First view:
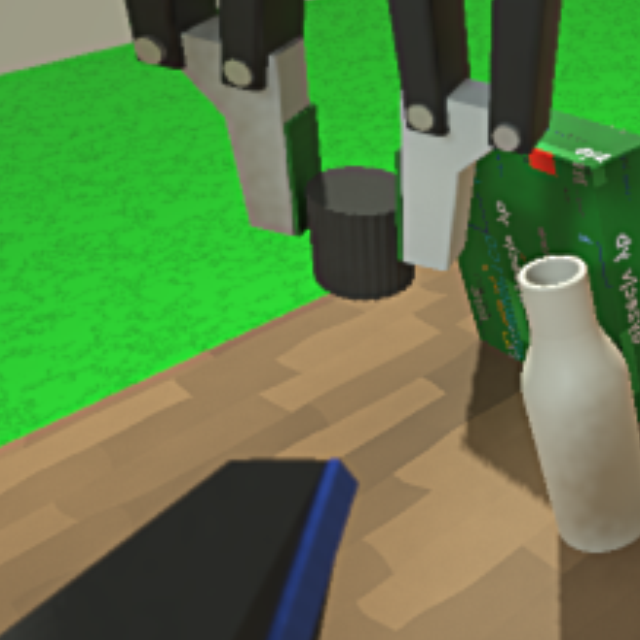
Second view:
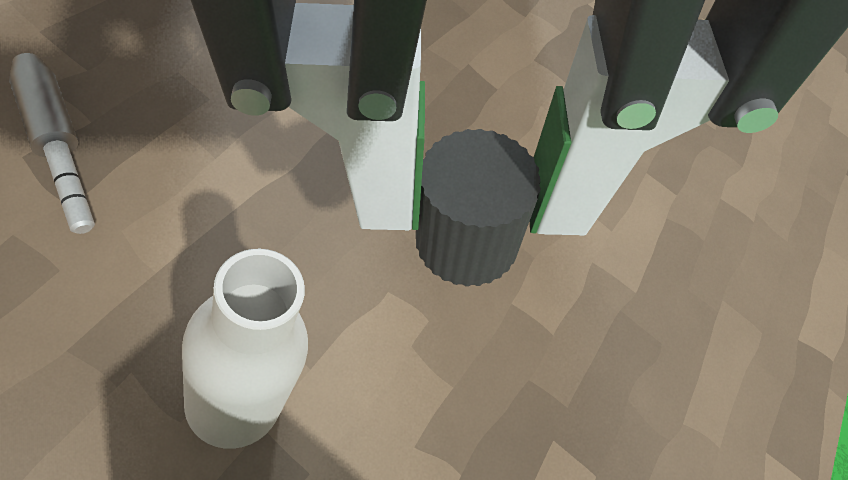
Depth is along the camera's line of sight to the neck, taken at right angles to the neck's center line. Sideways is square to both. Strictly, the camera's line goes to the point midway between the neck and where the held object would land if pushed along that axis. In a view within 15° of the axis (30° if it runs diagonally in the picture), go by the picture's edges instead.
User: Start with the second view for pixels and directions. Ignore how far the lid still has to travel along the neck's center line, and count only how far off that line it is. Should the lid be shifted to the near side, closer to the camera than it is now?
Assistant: Yes
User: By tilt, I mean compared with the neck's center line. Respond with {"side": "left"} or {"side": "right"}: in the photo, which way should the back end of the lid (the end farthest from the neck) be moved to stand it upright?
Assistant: {"side": "right"}
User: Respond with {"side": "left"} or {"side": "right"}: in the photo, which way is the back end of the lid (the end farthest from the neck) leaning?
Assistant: {"side": "left"}
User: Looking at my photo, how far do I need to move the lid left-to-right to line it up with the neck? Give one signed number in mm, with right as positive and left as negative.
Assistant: -28.3 mm
